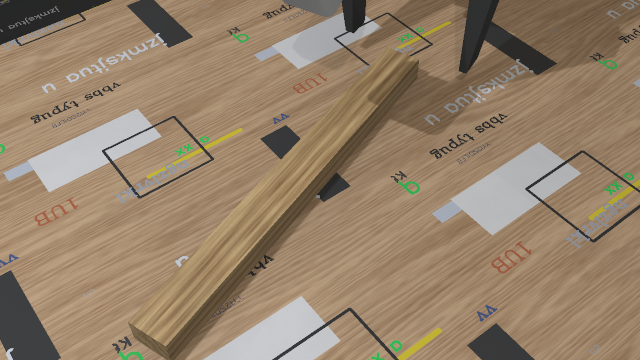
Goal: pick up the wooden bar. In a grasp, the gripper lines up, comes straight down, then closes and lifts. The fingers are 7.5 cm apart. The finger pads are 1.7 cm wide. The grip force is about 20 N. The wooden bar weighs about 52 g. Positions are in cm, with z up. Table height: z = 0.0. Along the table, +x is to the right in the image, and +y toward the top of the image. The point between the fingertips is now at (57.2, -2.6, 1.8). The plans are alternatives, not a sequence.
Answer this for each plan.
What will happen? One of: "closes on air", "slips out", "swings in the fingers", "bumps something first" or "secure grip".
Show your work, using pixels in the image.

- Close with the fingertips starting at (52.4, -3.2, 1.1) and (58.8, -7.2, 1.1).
Open fingertips: (334, 61) and (441, 101)
Their height above the table: 1.1 cm
Way in: clear.
The fingers overlap it by 0.4 cm from their tips.
Width at the pads: 2.3 cm
Once gripped, the pads press on it head-on.
Weight: about 52 g
Center of mass: (296, 179), 9.5 cm horizontally from the middle of where it's gripped
The pads can hold that.
Answer: secure grip

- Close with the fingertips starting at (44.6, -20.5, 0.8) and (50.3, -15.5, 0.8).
Open fingertips: (179, 294) and (297, 213)
Their height above the table: 0.8 cm
Way in: a finger hits the wooden bar at (185, 295).
Answer: bumps something first

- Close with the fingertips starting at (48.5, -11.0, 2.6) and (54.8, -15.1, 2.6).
Open fingertips: (265, 130) and (384, 184)
Their height above the table: 2.6 cm
Way in: clear.
Between the pads: nothing. They close 1.0 cm short of it.
Answer: closes on air

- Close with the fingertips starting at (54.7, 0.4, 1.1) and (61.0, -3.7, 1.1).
Open fingertips: (368, 27) and (470, 65)
Their height above the table: 1.1 cm
Way in: clear.
Between the pads: nothing. They close 0.9 cm to the side of it.
Answer: closes on air

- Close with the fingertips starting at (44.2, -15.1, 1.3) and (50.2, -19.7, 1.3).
Open fingertips: (183, 203) and (293, 274)
Their height above the table: 1.3 cm
Way in: clear.
The fingers overlap it by 0.3 cm from their tips.
Width at the pads: 2.3 cm
Once gripped, the pads press on it head-on.
Weight: about 52 g
Center of mass: (296, 179), 5.3 cm horizontally from the middle of where it's gripped
The pads can hold that.
Answer: secure grip
